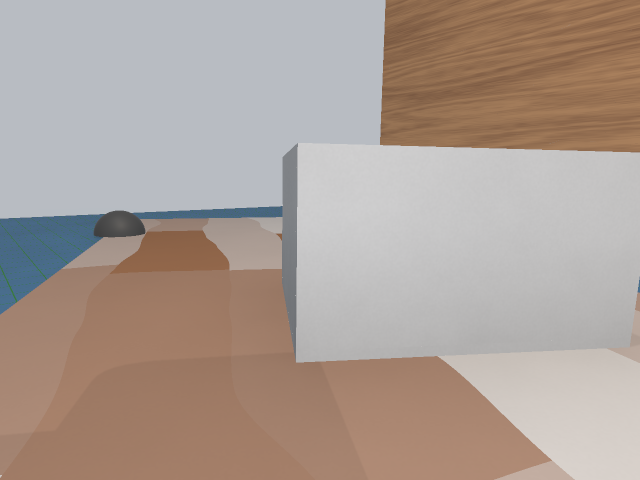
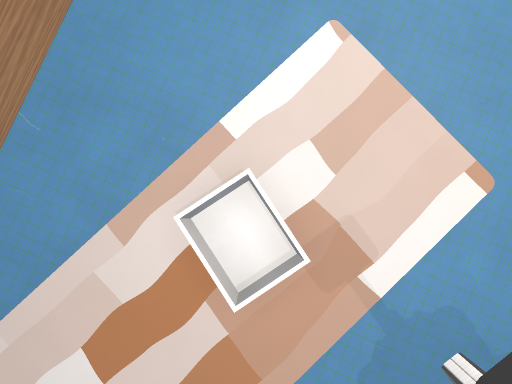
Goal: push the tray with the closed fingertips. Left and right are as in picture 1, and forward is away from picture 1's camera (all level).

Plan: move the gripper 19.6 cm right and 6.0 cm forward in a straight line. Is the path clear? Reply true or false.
true
